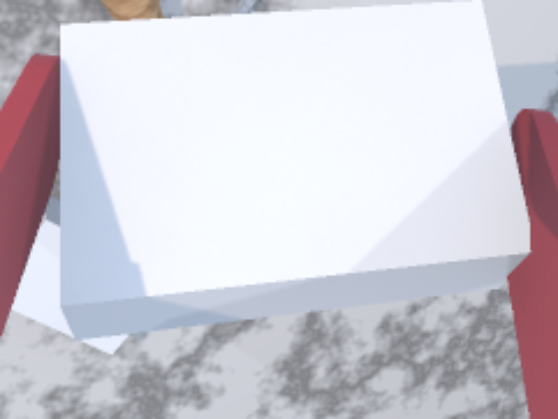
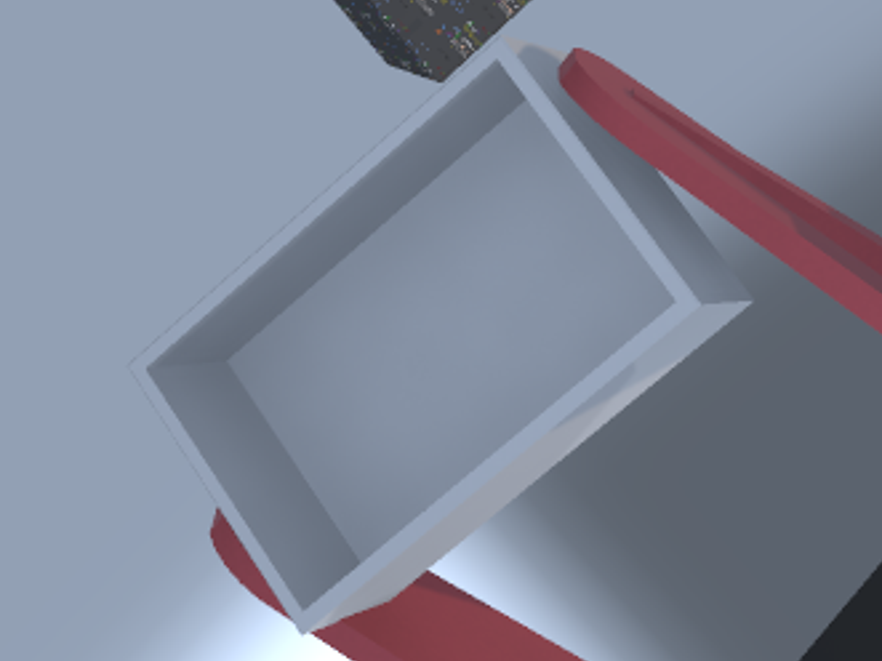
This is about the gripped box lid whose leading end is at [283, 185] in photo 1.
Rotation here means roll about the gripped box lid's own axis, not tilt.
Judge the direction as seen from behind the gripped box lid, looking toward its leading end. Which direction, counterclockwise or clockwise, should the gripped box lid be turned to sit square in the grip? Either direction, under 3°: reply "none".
Clockwise

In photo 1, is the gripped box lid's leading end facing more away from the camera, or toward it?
Away
